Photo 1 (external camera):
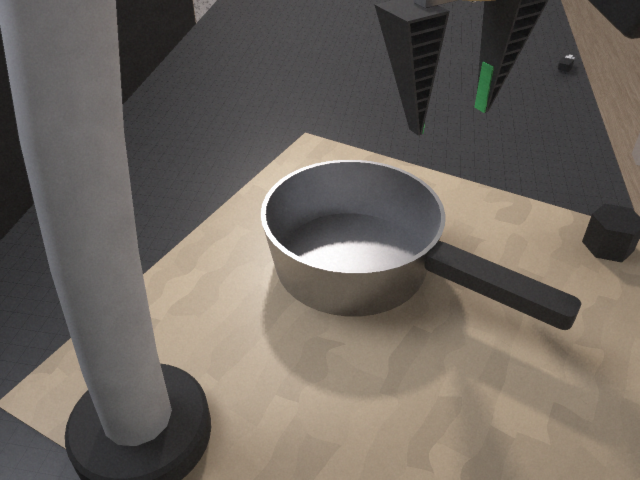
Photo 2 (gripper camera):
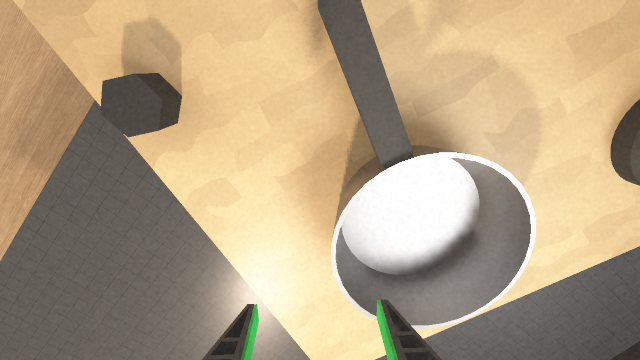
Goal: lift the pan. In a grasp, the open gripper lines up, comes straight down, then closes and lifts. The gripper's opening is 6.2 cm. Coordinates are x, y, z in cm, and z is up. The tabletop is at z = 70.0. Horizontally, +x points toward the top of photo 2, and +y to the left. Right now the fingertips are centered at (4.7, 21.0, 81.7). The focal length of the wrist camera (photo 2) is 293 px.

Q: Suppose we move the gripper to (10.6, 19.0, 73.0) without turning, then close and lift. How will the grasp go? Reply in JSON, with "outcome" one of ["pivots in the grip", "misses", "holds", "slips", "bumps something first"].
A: {"outcome": "bumps something first"}
